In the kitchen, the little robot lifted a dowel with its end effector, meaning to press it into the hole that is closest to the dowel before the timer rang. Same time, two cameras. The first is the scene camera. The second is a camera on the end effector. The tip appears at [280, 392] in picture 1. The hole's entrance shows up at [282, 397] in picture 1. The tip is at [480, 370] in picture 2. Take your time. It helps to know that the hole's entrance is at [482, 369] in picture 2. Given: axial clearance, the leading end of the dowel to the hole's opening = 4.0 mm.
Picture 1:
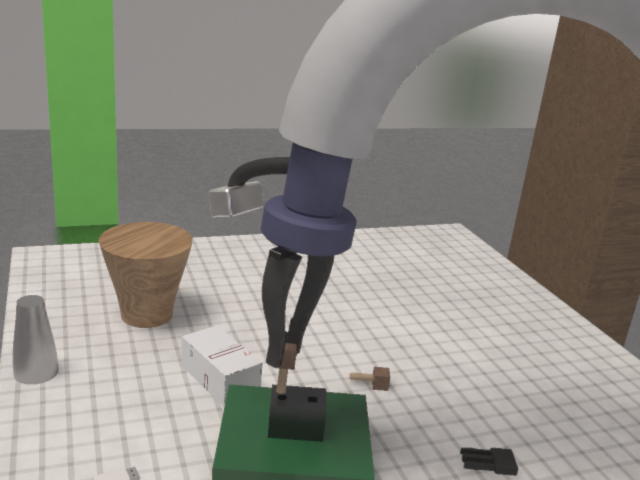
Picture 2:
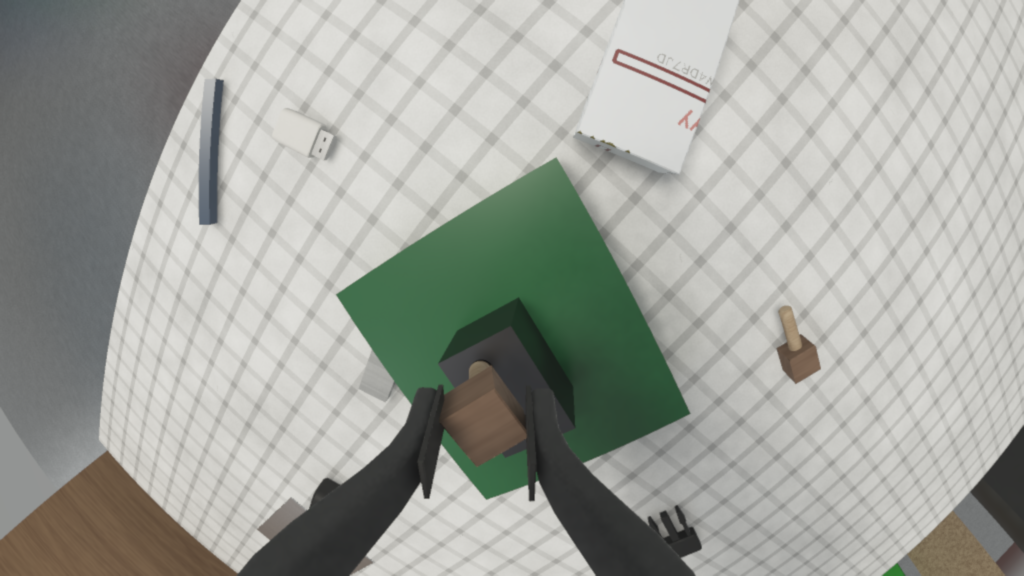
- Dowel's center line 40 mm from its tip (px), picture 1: [285, 349]
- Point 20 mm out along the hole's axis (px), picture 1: [283, 377]
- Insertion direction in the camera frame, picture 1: [-0.09, 0.91, 0.40]
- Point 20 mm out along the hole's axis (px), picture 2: [472, 397]
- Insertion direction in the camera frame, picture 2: [0.10, -0.28, 0.96]
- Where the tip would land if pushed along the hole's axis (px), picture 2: [481, 365]
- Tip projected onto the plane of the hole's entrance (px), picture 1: [280, 396]
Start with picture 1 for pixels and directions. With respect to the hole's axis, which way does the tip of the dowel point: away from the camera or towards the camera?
Towards
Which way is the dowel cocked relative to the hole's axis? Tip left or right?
Left
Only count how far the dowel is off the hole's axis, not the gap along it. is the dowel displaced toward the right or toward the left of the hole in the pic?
toward the left
